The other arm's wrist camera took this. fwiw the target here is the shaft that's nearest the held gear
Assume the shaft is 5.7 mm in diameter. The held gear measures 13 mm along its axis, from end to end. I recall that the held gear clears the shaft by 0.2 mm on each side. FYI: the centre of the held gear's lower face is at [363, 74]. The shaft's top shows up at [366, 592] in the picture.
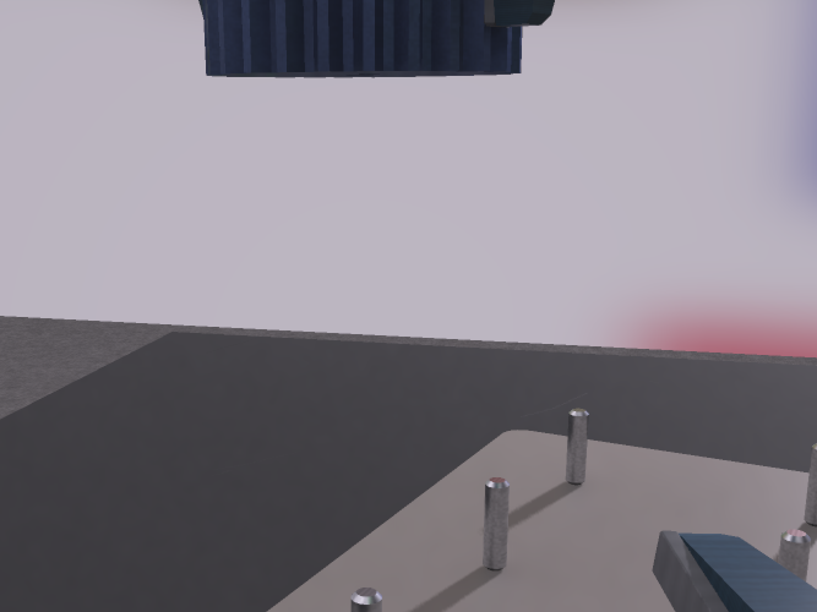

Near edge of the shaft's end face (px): [366, 596]
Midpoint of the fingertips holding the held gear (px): [359, 34]
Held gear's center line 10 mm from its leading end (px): [363, 9]
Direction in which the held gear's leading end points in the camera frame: [0.01, 0.97, 0.25]
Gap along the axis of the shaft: 90.2 mm
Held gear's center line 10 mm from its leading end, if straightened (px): [364, 9]
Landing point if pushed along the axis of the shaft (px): [363, 591]
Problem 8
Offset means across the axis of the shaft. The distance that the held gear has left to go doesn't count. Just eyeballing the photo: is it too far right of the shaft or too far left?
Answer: It's too far left.
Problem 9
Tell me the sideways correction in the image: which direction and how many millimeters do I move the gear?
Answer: Right, 0.6 mm
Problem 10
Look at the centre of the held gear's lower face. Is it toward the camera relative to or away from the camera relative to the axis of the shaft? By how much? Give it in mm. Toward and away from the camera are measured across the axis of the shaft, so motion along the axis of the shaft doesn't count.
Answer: Away, 0.3 mm
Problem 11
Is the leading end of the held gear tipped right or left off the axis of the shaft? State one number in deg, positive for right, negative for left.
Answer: 1
